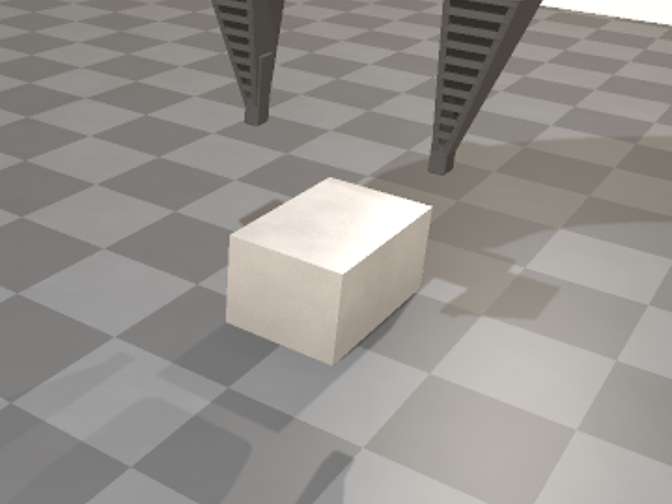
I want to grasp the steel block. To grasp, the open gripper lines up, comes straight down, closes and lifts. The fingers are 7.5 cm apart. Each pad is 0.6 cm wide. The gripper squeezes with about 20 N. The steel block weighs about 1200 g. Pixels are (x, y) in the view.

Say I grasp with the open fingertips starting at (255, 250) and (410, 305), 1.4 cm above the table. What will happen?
It's held firmly, and lifts cleanly.
